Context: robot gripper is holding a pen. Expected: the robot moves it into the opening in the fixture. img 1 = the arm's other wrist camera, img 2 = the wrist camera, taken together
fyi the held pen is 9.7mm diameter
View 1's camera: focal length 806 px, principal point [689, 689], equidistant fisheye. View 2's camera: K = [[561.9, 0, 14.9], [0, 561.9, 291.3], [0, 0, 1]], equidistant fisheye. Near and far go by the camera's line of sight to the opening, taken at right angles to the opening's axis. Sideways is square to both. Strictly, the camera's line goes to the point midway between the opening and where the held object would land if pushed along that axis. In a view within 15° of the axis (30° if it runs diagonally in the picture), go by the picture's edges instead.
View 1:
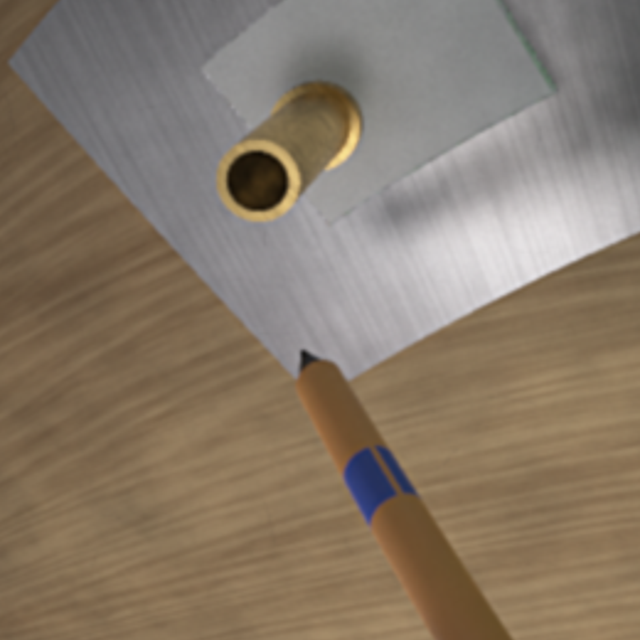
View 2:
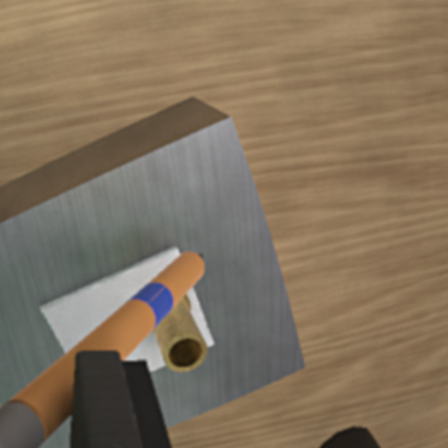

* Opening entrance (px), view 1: [257, 181]
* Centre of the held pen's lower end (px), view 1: [302, 351]
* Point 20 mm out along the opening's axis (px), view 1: [213, 227]
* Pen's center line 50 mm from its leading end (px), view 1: [383, 492]
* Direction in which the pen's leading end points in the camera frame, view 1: [-0.57, -0.74, 0.36]
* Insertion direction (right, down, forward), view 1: [-0.04, -0.84, 0.55]
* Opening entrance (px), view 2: [185, 353]
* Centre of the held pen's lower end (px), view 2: [200, 255]
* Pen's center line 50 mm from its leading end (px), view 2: [147, 308]
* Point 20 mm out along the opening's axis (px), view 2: [199, 386]
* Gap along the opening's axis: 0.4 mm
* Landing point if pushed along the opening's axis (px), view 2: [200, 255]
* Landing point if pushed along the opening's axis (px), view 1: [303, 350]
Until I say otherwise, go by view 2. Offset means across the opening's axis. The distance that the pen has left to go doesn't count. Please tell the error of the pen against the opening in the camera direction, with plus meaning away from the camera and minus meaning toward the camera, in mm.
-33.3 mm
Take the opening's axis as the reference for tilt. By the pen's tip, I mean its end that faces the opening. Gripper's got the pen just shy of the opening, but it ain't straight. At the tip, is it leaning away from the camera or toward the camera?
Away
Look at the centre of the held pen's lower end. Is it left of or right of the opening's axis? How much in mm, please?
Right, 20.8 mm
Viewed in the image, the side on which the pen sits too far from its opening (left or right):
Right
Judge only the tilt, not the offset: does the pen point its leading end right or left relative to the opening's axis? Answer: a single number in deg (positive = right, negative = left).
25
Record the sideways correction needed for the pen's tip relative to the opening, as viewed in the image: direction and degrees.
Left, 25°
